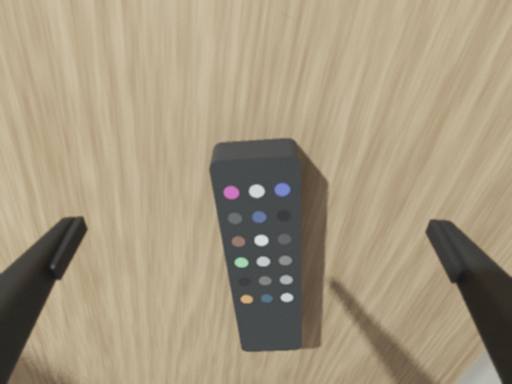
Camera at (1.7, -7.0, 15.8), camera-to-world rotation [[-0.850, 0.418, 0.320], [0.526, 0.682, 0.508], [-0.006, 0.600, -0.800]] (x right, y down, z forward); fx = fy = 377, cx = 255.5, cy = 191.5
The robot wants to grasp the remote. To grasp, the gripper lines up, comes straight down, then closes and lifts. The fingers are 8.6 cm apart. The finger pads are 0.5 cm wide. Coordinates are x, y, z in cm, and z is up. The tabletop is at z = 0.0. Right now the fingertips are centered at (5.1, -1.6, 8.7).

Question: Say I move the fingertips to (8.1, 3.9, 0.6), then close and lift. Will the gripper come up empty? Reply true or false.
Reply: false
